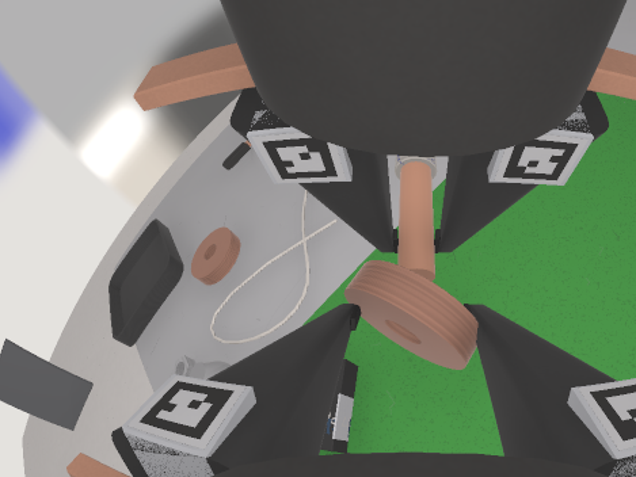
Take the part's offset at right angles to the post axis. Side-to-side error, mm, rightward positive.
1.5 mm
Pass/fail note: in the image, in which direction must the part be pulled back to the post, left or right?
Left
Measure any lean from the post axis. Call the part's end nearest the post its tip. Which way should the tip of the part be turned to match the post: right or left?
Left
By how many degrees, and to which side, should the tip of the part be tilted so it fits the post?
31° to the left
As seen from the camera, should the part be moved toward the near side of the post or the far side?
far
